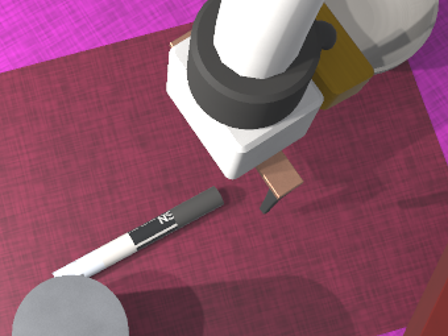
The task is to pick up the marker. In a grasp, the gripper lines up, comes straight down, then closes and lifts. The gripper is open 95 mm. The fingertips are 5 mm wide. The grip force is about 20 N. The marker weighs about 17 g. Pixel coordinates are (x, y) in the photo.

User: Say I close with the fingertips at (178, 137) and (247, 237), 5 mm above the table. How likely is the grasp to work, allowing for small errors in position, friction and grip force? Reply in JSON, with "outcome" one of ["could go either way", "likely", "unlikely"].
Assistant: {"outcome": "could go either way"}
